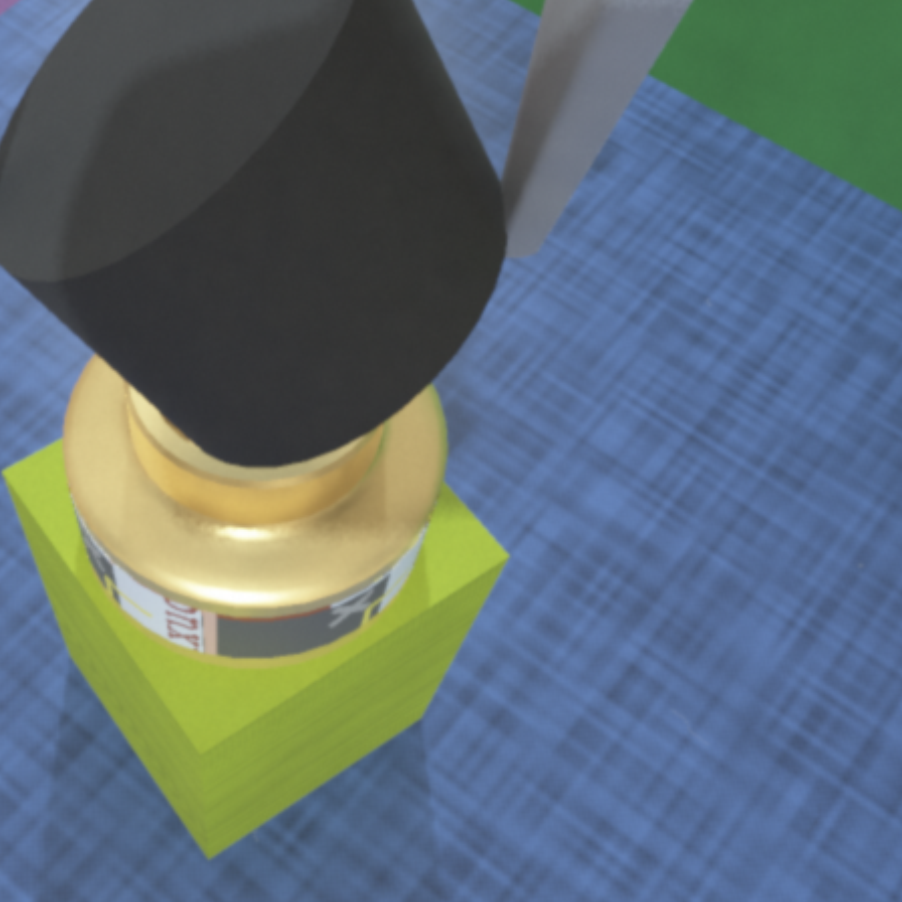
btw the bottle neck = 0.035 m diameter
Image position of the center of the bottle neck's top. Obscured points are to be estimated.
(257, 369)
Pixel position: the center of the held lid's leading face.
(324, 301)
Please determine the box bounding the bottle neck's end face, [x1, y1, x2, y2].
[129, 268, 387, 480]
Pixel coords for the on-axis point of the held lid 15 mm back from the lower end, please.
(245, 198)
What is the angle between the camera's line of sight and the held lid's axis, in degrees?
52
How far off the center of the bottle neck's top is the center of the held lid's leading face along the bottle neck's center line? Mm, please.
21.7 mm
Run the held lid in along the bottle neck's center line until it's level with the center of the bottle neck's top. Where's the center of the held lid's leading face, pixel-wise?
(307, 428)
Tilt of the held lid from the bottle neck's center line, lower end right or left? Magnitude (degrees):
35° right
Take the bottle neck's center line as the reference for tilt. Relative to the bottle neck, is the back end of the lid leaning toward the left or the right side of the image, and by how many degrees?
Toward the left side, 35 degrees
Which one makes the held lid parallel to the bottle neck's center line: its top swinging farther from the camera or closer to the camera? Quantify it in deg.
1° closer
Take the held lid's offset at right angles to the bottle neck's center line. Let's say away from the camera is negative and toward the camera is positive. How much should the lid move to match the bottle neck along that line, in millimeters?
-8.4 mm
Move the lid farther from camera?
Yes
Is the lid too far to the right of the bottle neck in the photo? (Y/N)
Y
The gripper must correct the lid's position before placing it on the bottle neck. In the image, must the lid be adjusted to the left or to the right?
To the left
